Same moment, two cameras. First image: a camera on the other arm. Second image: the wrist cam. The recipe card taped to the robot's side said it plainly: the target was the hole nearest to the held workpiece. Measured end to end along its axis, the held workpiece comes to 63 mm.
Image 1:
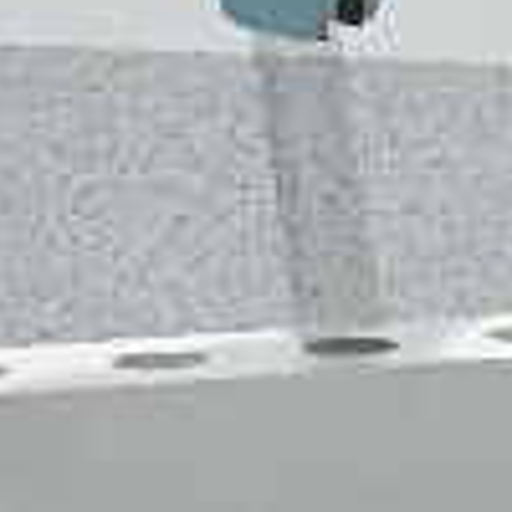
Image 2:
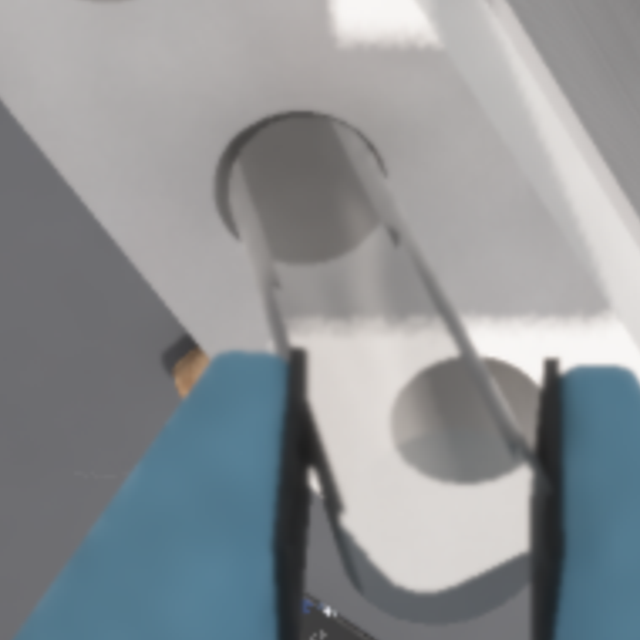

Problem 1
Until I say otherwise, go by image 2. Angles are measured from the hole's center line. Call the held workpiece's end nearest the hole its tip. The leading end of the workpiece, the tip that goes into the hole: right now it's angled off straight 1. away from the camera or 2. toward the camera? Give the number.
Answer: 1

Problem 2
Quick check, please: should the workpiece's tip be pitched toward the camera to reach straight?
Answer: Yes

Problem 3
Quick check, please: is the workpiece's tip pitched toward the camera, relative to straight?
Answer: No

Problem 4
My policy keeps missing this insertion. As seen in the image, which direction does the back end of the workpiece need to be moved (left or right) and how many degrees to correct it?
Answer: Left, 8 degrees

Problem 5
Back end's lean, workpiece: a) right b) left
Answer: a

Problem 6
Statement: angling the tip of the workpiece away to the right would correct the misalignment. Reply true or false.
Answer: true

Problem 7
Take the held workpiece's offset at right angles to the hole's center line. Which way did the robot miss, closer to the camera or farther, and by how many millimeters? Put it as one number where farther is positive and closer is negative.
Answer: -1.2 mm
